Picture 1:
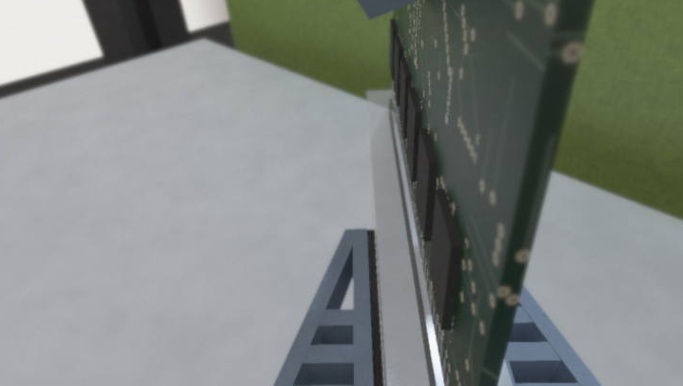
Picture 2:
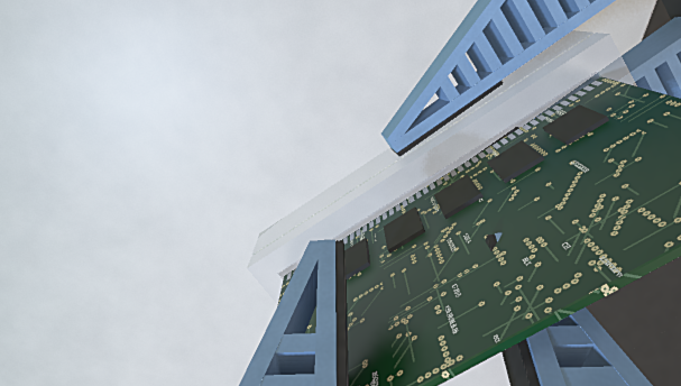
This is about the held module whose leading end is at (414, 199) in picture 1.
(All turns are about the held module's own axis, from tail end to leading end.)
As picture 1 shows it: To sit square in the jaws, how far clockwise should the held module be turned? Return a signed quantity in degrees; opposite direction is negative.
32
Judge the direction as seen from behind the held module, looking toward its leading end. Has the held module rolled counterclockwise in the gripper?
yes
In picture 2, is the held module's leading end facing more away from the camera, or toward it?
away
